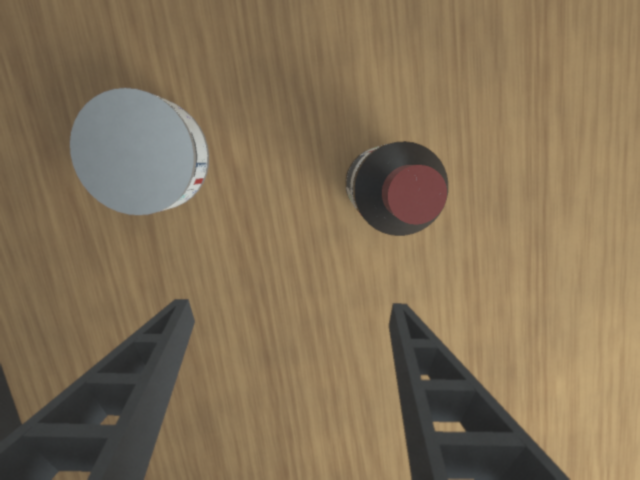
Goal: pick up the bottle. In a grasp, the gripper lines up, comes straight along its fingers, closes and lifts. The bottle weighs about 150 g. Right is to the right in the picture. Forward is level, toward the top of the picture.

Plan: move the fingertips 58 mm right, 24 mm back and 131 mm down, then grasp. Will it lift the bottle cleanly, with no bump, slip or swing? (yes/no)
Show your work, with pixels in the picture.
Open fingertips: [348, 266] and [439, 268]
Their height above the table: 55 mm
Way in: clear.
Between the pads: nothing. They close 25 mm to the side of it.
Answer: no
